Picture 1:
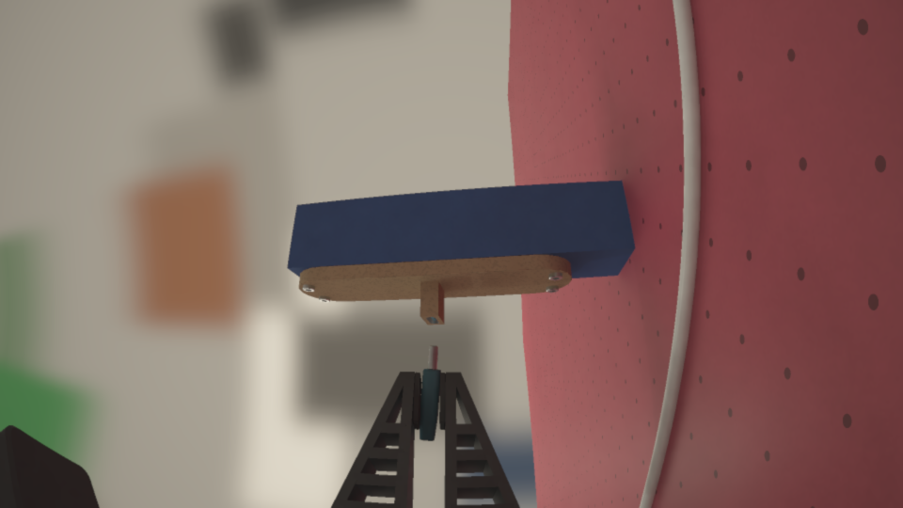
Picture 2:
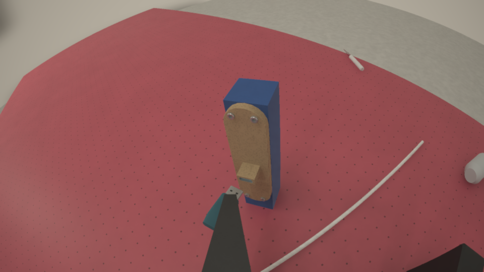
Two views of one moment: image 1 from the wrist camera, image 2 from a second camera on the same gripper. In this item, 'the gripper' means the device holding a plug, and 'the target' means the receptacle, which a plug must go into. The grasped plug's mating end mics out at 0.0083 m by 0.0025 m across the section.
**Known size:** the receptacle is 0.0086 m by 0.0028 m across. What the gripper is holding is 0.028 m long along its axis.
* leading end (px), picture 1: [434, 346]
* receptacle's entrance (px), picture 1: [432, 320]
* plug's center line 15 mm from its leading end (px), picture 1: [430, 396]
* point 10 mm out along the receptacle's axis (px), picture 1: [432, 353]
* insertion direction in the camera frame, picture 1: [0.00, -0.93, 0.38]
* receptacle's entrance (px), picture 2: [245, 180]
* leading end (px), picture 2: [237, 189]
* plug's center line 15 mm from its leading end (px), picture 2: [223, 208]
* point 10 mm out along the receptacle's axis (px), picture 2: [239, 194]
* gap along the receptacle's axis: 7.2 mm
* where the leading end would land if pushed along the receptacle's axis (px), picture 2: [241, 179]
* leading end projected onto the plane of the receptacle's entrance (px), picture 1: [434, 322]

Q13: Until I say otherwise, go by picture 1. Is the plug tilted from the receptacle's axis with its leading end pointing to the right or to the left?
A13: right

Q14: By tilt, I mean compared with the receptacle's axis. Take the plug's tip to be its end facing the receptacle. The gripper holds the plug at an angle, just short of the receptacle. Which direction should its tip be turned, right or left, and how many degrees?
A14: Left, 4 degrees

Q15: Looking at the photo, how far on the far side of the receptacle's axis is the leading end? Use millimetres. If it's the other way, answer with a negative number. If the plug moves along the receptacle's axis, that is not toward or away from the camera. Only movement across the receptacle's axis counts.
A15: 2.6

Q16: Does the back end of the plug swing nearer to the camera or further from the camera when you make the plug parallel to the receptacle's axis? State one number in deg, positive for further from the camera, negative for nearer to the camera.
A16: -8

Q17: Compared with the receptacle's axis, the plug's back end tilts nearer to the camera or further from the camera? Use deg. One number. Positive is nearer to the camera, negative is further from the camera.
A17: -8

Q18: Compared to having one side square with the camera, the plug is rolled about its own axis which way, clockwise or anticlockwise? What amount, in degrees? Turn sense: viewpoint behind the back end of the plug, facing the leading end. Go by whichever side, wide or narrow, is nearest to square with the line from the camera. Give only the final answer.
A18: 3° anticlockwise

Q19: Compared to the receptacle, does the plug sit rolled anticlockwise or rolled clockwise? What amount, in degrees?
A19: 8° clockwise
